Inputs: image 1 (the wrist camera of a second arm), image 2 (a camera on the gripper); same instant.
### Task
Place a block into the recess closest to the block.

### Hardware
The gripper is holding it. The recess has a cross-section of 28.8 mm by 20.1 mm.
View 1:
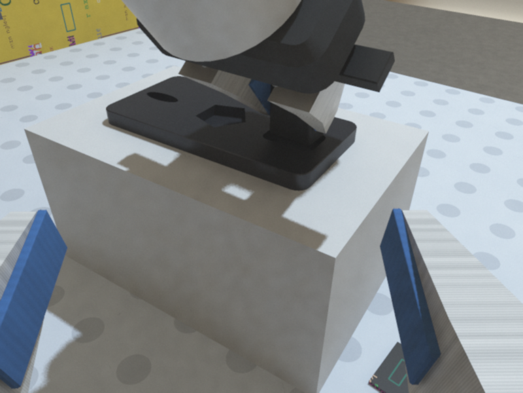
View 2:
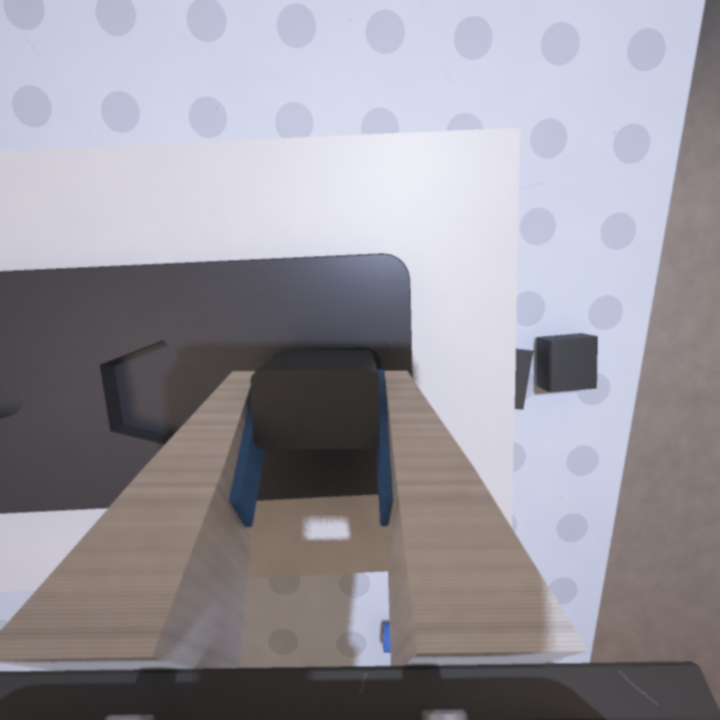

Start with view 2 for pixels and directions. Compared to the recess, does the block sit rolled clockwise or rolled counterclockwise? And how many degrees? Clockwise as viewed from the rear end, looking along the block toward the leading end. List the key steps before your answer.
Across its leading end, its midline runs from (277, 380) to (373, 380)
Matched to the recess, that would run from (277, 382) to (373, 377)
So it's rolled about 3° clockwise
Final answer: clockwise, 3 deg

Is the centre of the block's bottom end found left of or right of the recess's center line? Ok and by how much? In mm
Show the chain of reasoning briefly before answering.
Leading end at (325, 380), recess at (326, 387)
Gap along the axis ≈ 1.3 mm
Pushed straight in, it lands at (325, 379)
Its miss has a component of 0.5 px left
Scale that way ≈ 3.88 px/mm
Offset = 0.5 / 3.88 = 0.1 mm
Final answer: left, 0.1 mm

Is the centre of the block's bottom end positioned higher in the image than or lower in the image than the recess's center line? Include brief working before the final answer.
Leading end at (325, 380), recess at (326, 387)
Gap along the axis ≈ 1.3 mm
Pushed straight in, it lands at (325, 379)
Its miss has a component of 8.5 px up in the image
Scale that way ≈ 3.78 px/mm
Offset = 8.5 / 3.78 = 2.2 mm
Final answer: higher
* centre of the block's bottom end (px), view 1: (296, 132)
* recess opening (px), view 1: (294, 136)
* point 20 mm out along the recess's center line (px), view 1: (296, 99)
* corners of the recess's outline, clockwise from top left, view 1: (259, 137), (279, 122), (328, 136), (310, 152)
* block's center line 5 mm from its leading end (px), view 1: (297, 123)
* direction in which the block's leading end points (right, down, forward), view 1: [-0.01, 0.81, 0.58]
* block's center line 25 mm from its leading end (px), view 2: (316, 408)
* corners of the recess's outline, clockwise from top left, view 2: (267, 351), (380, 346), (383, 422), (273, 427)
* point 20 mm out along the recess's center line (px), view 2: (319, 410)
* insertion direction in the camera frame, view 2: [-0.02, -0.17, 0.99]
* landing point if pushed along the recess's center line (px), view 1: (296, 135)
